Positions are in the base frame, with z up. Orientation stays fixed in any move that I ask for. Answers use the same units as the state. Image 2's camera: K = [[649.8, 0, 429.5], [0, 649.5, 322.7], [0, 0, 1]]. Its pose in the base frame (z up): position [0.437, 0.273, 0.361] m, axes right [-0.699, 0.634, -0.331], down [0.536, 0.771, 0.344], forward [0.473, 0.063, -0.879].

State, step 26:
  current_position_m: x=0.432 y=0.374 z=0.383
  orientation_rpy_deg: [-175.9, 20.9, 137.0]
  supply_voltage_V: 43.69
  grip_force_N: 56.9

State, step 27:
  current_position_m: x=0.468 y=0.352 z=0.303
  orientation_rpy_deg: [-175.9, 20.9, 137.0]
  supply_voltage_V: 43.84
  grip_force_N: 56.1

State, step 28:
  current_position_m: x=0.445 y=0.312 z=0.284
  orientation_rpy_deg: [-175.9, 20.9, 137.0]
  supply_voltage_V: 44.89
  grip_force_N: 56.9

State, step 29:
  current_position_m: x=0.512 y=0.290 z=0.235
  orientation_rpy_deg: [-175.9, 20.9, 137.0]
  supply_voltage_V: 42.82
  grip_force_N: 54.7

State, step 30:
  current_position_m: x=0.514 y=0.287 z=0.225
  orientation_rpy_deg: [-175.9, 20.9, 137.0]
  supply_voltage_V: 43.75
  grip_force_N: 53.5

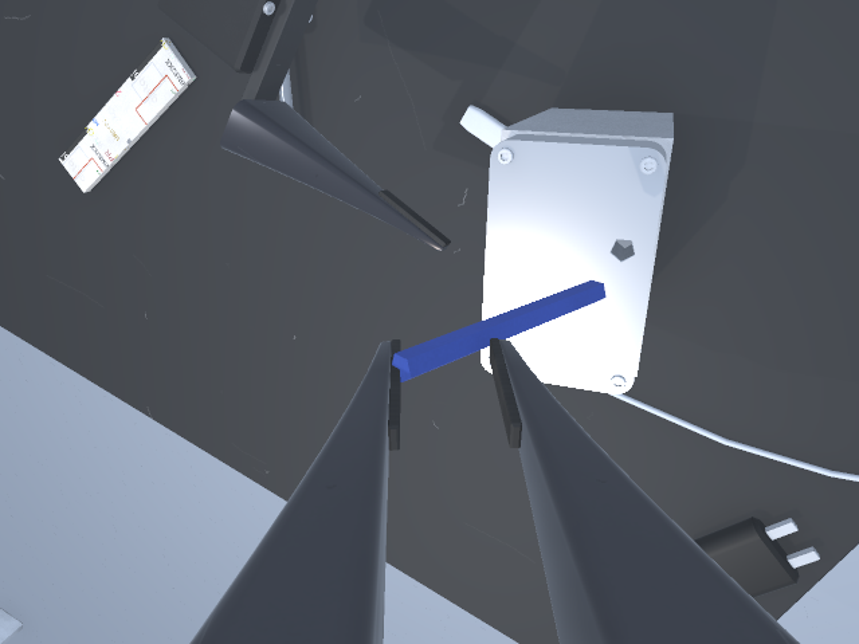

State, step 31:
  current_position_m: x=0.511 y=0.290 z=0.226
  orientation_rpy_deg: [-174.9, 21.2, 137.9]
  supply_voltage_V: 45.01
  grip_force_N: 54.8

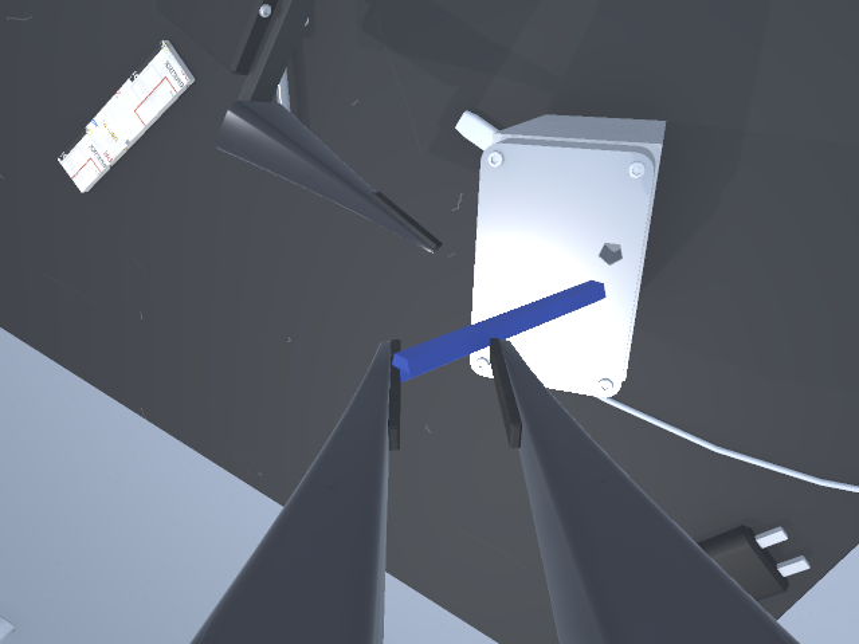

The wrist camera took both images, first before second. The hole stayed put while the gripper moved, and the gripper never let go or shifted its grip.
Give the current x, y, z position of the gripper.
x=0.511 y=0.290 z=0.226

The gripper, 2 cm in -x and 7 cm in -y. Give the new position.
x=0.491 y=0.220 z=0.226

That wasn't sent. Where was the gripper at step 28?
x=0.445 y=0.312 z=0.284

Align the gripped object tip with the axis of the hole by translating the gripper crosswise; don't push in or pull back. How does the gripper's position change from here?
x=0.000 y=0.000 z=0.000
